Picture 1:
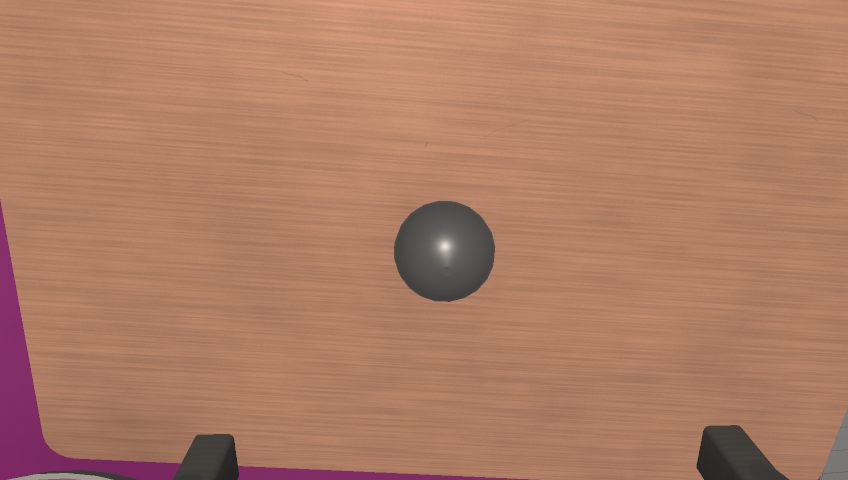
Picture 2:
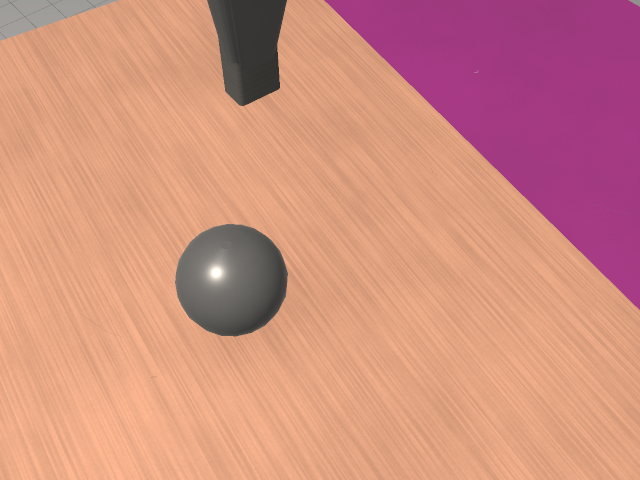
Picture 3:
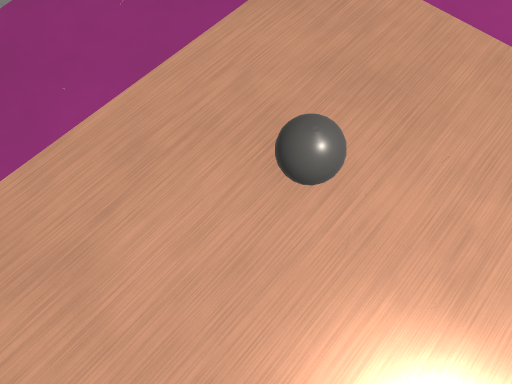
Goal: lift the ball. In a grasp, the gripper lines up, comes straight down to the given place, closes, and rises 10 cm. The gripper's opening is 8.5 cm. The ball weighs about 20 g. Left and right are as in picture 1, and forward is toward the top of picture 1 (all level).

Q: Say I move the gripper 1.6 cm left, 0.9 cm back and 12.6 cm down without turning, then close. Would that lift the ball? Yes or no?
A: Yes

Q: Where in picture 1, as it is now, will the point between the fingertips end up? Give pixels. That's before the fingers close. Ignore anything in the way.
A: [398, 250]

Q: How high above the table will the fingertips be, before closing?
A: 2.2 cm
